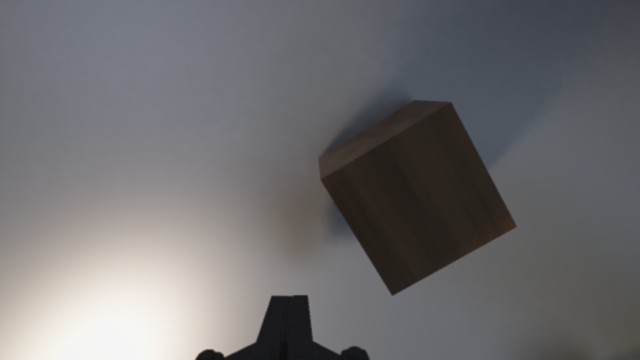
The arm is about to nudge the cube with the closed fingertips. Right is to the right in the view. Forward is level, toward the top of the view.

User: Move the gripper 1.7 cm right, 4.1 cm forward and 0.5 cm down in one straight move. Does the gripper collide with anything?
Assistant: Yes.

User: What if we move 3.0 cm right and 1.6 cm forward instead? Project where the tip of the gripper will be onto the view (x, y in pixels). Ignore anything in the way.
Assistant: (367, 276)

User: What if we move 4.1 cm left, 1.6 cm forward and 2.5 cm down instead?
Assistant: (200, 252)
